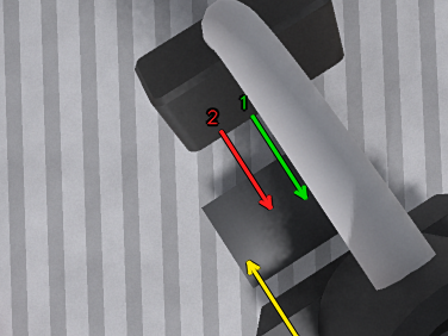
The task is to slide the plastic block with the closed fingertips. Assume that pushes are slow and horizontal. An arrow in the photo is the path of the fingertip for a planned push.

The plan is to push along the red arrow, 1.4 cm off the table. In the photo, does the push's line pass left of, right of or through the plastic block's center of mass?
Through it

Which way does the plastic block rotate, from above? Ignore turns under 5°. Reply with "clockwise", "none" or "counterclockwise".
none
